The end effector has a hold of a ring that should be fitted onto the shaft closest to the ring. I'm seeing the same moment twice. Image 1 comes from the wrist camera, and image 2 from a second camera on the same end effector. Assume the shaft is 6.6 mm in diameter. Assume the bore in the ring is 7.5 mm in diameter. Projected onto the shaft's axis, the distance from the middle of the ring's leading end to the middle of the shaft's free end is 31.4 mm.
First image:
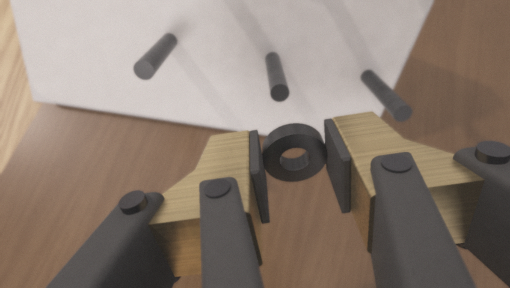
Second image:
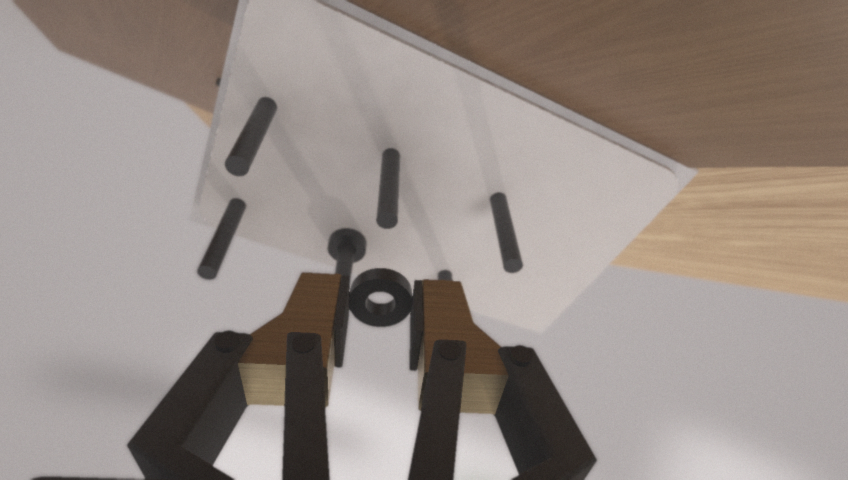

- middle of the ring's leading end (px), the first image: [292, 147]
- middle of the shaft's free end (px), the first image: [279, 93]
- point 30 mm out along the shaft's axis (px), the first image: [290, 139]
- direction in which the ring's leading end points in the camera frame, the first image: [-0.03, -0.64, 0.77]
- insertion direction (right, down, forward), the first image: [-0.02, -0.54, 0.84]
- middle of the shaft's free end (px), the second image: [387, 220]
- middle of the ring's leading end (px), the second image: [381, 291]
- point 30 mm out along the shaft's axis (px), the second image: [382, 292]
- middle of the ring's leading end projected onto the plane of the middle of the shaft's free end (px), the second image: [386, 216]
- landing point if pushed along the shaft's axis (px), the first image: [281, 97]
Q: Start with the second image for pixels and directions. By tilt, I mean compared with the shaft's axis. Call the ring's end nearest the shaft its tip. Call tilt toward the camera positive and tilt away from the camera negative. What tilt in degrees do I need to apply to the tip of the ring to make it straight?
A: +7°
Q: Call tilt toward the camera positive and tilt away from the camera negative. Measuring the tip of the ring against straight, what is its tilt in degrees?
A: -7°
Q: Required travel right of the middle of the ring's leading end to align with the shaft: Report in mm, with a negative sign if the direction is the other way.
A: 0.3
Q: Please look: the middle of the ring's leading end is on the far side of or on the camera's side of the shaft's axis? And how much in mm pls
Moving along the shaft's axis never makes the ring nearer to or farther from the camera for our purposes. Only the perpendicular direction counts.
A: camera's side, 1.5 mm
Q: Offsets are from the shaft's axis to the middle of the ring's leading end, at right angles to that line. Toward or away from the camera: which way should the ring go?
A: Away from the camera
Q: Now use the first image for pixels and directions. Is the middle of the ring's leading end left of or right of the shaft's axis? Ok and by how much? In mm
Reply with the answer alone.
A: right, 0.2 mm
